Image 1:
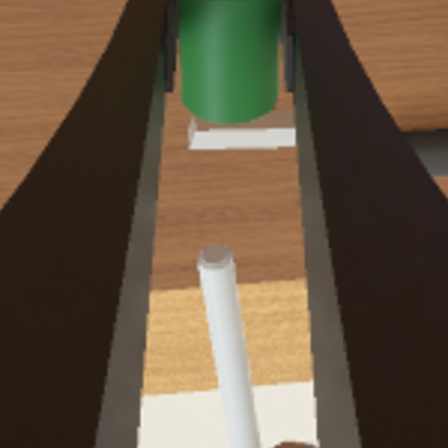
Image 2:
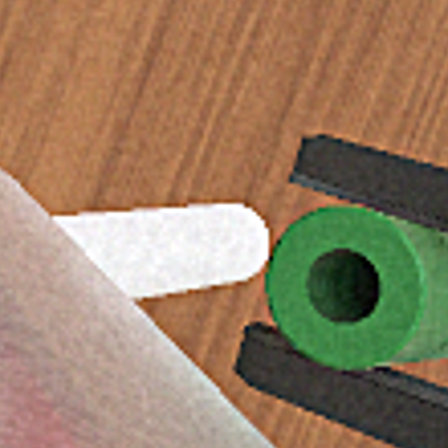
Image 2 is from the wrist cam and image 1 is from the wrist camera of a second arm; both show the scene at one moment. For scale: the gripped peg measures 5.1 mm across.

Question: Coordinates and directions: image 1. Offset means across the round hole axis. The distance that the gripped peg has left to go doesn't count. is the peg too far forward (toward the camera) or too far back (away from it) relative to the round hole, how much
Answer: too far back, 1.5 mm
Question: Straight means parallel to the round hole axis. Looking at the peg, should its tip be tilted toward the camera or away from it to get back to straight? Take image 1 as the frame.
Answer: away
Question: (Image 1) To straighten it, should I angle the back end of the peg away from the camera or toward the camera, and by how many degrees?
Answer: Toward the camera, 4 degrees
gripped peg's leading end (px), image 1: x=214, y=253
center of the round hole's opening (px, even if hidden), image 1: x=229, y=96
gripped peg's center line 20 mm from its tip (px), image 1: x=229, y=346
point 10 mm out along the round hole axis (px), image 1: x=229, y=156
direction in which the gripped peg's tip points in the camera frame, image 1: [-0.09, -0.84, -0.54]
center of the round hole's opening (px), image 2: x=343, y=286
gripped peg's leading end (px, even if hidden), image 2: x=236, y=241
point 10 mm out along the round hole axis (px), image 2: x=314, y=284
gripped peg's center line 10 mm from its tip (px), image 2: x=176, y=249
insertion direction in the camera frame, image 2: [0.44, 0.21, 0.88]
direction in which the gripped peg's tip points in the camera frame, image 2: [0.52, 0.12, 0.84]
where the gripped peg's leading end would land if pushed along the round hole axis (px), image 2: x=333, y=255
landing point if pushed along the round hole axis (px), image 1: x=214, y=90
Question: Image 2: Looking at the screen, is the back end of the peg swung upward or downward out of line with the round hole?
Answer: downward
